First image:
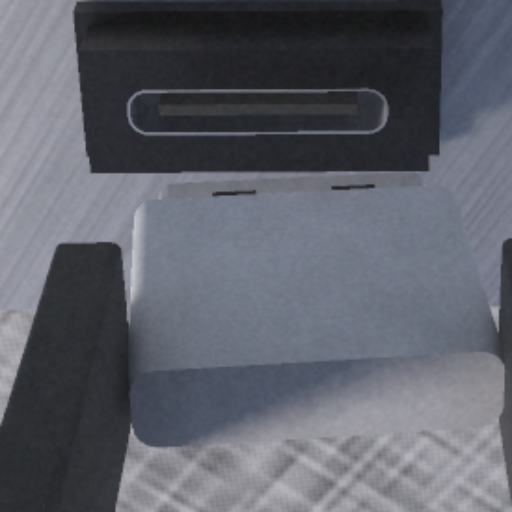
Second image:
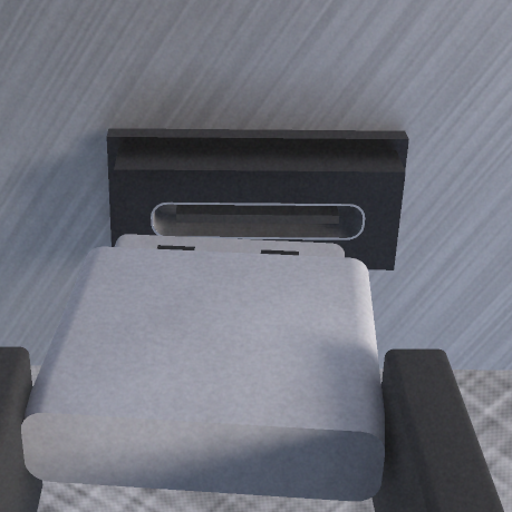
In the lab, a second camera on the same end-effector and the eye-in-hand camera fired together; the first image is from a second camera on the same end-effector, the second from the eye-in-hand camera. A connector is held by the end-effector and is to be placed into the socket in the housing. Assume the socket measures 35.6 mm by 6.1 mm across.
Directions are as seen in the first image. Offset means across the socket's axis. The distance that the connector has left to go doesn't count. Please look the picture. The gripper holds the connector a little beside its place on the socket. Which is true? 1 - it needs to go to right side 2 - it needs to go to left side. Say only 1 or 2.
2
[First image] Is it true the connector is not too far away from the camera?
No
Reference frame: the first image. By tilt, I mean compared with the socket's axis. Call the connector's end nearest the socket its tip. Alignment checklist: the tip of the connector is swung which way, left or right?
left
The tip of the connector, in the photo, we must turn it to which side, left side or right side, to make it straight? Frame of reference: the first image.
right
